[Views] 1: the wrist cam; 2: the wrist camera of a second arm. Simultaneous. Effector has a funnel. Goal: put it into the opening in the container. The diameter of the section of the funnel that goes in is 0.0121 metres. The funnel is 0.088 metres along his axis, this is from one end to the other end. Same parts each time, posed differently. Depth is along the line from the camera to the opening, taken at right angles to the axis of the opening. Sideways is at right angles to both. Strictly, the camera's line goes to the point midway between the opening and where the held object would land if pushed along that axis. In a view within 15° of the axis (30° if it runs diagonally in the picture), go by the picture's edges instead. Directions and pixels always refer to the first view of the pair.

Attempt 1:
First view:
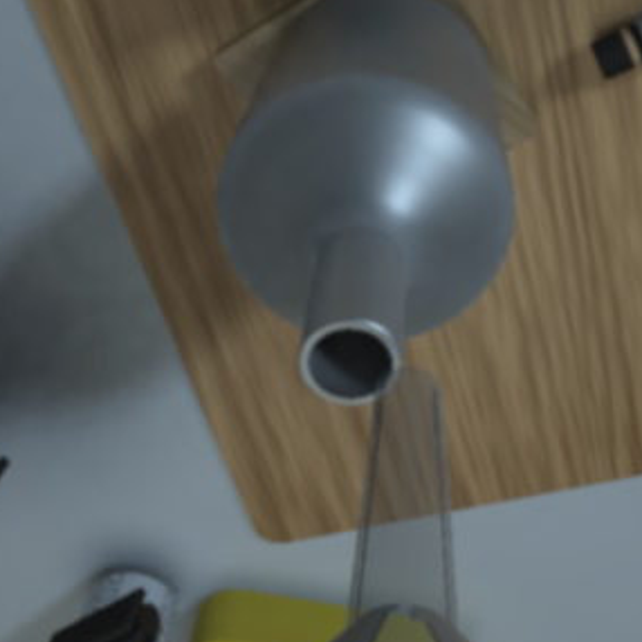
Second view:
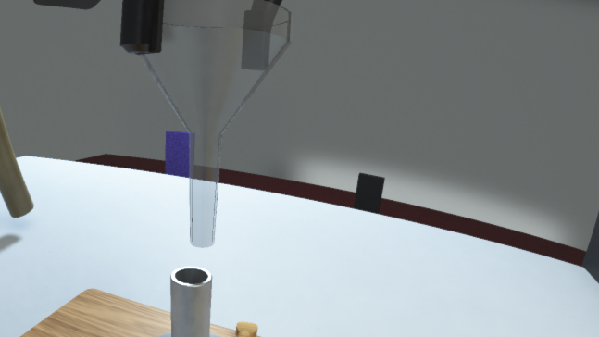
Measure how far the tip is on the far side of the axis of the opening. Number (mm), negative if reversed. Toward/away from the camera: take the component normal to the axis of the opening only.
-3
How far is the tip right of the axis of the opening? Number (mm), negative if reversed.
9
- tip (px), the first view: x=408, y=393
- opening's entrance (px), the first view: x=350, y=364
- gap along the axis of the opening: 10 mm

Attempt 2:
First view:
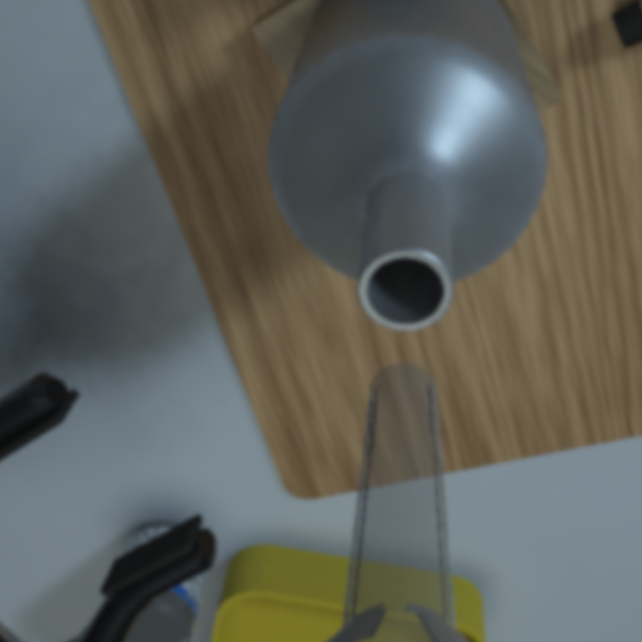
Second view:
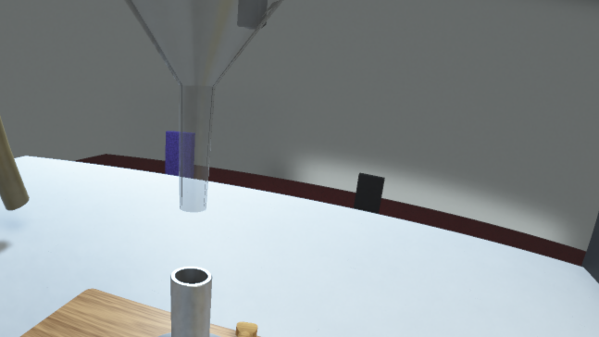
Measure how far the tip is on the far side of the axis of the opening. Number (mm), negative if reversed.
0
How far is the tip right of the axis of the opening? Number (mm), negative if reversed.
0
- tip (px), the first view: x=403, y=390
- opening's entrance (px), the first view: x=405, y=291
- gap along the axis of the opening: 28 mm

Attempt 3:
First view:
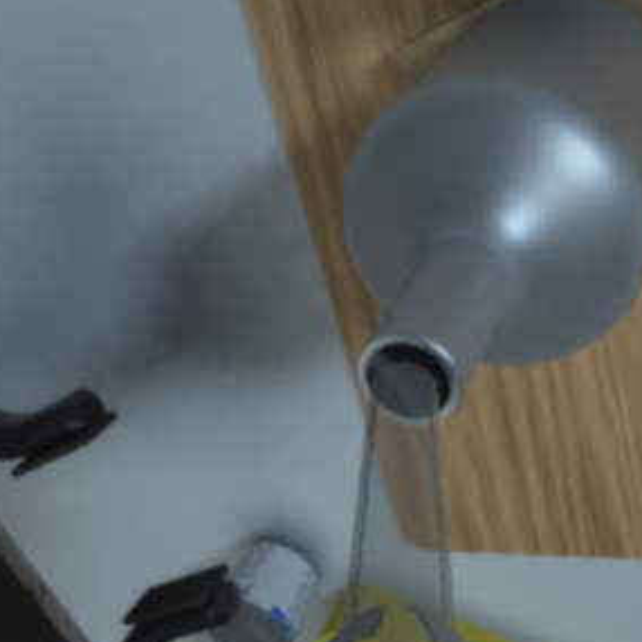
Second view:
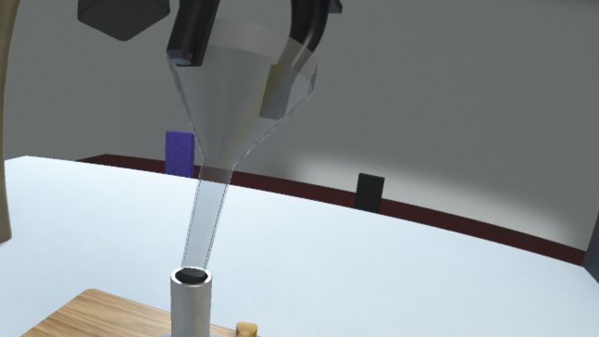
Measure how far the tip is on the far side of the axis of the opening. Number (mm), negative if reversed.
0
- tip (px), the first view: x=403, y=390
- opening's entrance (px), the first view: x=407, y=381
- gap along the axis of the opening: 2 mm
